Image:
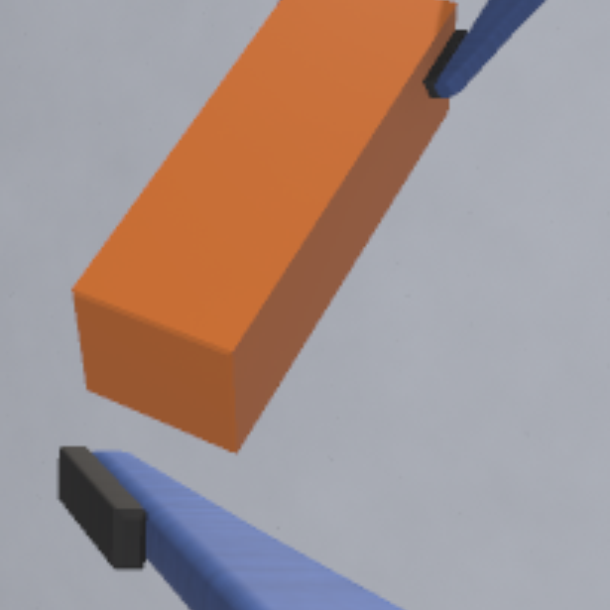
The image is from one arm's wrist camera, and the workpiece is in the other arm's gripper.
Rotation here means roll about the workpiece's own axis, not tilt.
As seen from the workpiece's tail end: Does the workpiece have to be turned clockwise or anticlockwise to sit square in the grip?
clockwise
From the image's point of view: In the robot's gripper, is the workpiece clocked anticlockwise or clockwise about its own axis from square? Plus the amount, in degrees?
clockwise, 23.0°
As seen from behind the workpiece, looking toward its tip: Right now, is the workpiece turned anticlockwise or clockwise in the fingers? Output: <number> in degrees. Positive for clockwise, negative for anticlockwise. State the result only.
-23.0
